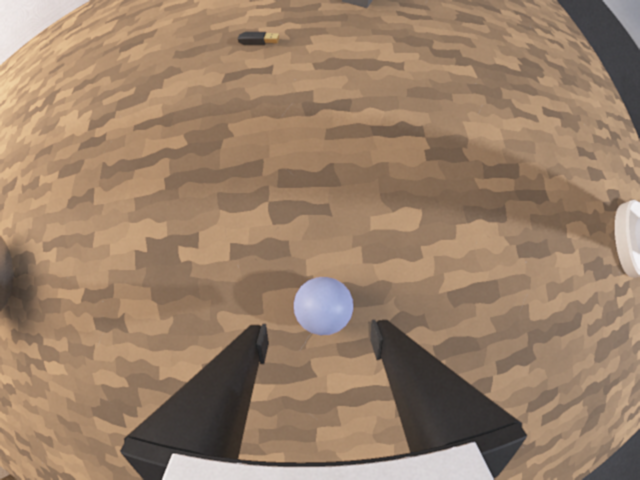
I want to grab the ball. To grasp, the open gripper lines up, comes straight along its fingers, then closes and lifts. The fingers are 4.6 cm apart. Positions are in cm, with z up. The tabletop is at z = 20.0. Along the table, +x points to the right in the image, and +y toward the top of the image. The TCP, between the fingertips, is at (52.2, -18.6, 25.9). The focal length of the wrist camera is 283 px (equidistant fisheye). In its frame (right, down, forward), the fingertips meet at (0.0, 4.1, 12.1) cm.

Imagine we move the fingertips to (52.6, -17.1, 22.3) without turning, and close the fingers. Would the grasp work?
Yes.

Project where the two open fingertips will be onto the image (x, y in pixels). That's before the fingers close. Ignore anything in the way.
(284, 298) and (365, 295)

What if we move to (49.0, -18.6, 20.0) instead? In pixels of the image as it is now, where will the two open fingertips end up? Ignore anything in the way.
(235, 317) and (304, 317)

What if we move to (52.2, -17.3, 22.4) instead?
(278, 300) and (359, 297)
